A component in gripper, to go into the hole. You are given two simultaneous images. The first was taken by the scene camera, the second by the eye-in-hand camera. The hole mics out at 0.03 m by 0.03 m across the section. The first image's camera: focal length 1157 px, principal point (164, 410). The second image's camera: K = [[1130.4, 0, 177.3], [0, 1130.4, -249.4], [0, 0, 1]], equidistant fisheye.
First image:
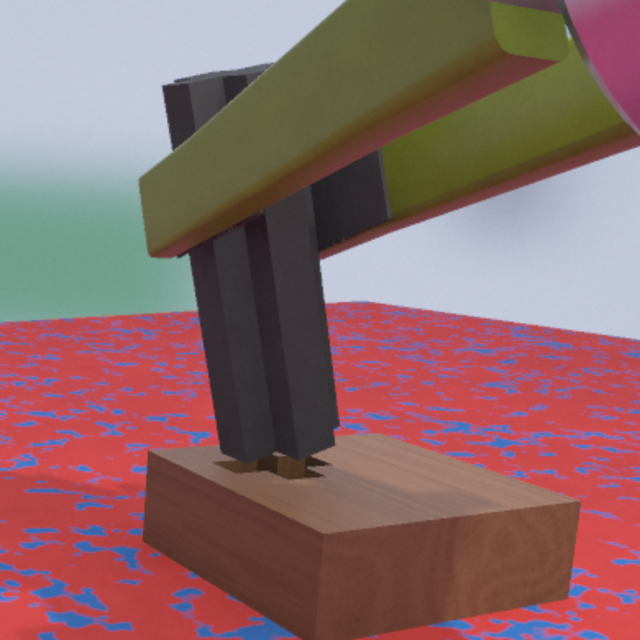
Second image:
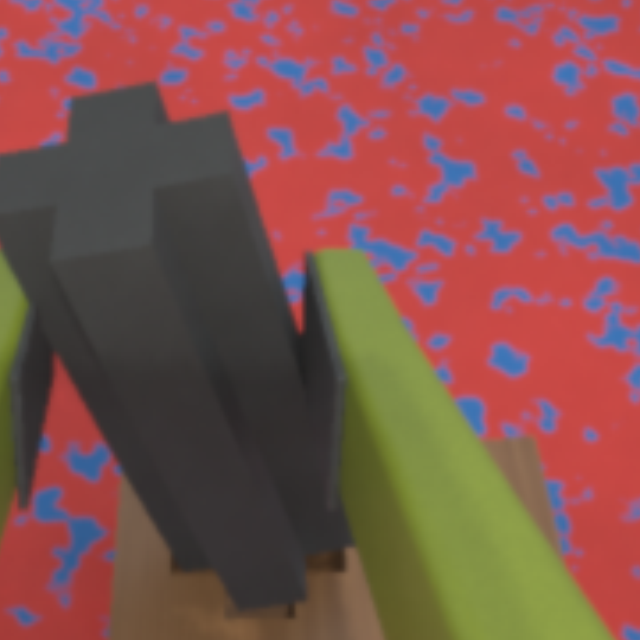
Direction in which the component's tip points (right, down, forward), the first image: [0.16, 0.93, 0.33]
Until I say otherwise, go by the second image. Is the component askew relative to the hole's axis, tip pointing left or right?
Right
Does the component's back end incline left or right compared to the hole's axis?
Left
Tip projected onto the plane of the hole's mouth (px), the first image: (278, 463)
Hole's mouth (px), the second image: (258, 546)
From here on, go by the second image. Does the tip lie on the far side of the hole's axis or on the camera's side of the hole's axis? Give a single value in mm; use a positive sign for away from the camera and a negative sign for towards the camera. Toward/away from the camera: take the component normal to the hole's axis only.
-0.6
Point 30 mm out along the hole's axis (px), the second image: (268, 458)
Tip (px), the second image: (268, 533)
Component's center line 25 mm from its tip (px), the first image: (267, 346)
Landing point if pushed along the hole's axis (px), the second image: (266, 550)
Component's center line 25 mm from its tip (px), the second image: (235, 460)
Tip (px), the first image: (280, 439)
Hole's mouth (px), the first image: (272, 463)
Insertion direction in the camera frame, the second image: [0.00, 0.94, 0.35]
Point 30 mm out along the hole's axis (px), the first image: (282, 347)
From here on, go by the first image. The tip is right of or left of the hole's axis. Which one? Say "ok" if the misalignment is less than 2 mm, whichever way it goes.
ok
